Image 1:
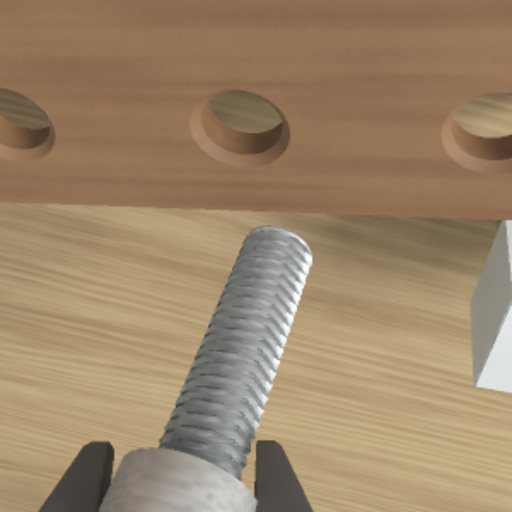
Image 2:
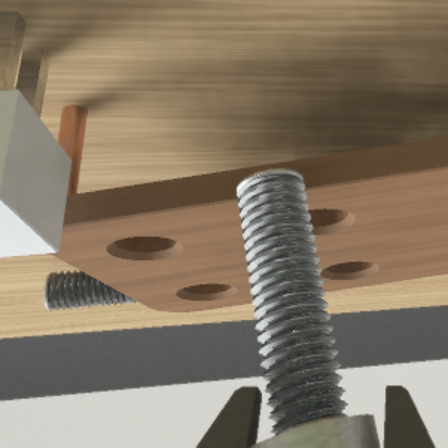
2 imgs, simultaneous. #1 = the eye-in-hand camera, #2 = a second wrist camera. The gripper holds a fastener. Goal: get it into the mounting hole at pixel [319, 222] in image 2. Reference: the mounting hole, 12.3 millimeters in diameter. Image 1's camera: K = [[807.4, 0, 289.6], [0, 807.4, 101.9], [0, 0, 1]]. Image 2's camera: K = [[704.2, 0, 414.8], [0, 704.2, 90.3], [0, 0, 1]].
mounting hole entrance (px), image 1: (239, 130)
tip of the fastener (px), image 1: (278, 249)
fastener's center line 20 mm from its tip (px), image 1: (240, 350)
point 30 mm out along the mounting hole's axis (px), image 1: (192, 294)
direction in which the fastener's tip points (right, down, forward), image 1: [0.27, -0.60, 0.75]
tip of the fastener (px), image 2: (270, 182)
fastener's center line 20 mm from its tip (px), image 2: (288, 293)
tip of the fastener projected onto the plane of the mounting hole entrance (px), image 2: (269, 178)
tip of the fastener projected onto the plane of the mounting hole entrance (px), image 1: (279, 245)
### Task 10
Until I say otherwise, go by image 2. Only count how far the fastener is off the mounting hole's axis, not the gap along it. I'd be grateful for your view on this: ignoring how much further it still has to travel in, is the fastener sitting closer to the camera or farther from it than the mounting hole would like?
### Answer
closer
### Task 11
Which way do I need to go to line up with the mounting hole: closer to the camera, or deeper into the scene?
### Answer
Deeper into the scene.
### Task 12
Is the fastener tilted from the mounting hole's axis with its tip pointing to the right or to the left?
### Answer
left
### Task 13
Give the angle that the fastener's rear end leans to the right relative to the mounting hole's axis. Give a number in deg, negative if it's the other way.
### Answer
7.6
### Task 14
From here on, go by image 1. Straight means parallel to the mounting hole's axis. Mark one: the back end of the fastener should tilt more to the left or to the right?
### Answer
right
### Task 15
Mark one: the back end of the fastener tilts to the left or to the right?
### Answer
left
